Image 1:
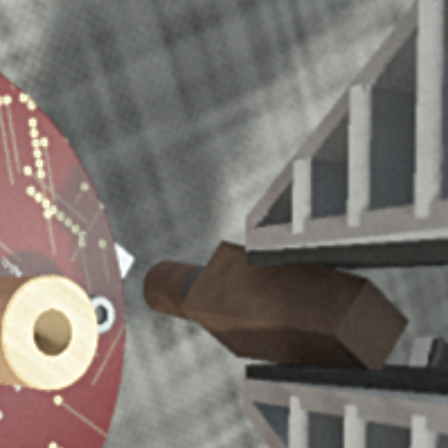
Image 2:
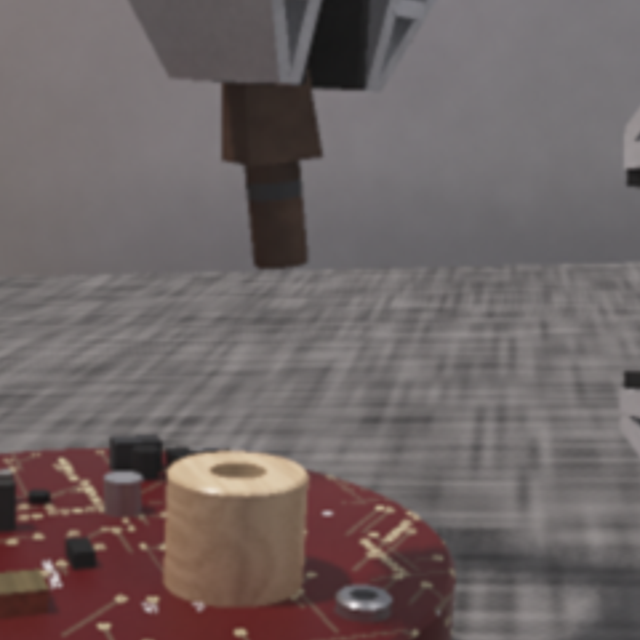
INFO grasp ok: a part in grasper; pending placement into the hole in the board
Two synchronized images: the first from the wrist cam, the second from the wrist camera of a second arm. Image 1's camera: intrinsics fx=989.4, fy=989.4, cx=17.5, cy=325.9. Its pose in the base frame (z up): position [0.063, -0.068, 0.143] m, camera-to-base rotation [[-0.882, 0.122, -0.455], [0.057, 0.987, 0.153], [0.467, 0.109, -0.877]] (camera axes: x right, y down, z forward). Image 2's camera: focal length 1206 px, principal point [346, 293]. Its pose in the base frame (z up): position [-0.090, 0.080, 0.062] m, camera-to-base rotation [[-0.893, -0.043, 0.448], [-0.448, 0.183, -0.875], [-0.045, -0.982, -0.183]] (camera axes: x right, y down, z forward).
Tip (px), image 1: [163, 286]
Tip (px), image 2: [281, 264]
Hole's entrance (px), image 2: [238, 470]
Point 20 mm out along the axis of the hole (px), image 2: [245, 314]
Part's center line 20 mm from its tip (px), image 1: [266, 306]
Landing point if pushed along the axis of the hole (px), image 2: [271, 460]
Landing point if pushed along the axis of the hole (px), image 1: [54, 289]

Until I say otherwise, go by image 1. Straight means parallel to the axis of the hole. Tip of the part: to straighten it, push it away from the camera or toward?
Toward

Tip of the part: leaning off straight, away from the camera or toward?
Away
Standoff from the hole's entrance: 25.9 mm
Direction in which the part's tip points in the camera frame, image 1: [-0.45, -0.15, 0.88]

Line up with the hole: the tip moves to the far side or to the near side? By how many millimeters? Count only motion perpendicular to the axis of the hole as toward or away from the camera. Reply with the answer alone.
Near side, 0.3 mm
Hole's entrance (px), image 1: [52, 332]

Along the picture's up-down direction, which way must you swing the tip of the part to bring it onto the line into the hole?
Downward

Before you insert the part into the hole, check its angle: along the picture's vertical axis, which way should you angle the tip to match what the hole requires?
Down
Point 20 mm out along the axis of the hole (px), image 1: [133, 336]

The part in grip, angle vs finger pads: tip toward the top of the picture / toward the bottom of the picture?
Up
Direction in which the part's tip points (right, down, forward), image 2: [0.08, 0.97, 0.21]

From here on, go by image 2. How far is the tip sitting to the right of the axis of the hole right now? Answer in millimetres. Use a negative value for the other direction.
4.2

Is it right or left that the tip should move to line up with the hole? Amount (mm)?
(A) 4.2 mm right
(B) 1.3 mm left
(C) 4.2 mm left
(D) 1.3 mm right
C

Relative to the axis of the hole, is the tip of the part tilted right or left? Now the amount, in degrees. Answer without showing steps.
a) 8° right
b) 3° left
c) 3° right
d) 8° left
a

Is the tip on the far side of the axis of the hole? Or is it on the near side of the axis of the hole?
Far side

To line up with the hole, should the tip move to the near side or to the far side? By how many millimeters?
Near side, 5.1 mm
